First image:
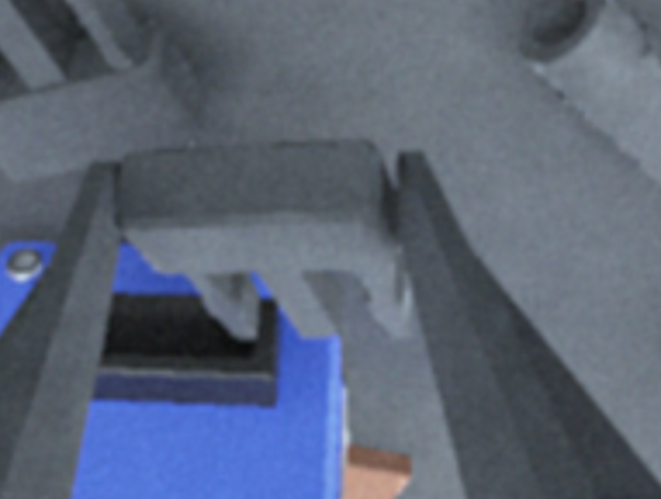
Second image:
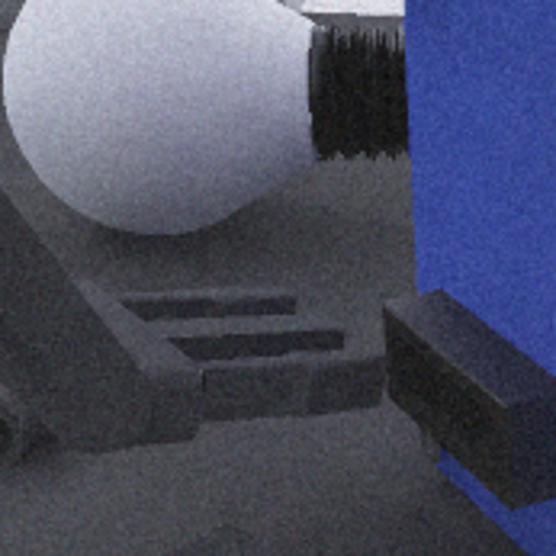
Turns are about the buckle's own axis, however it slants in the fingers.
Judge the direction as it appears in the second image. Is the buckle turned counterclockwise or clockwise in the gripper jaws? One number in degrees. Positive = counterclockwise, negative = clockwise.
-6
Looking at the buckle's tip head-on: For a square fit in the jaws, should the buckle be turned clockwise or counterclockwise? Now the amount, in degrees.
clockwise, 6°
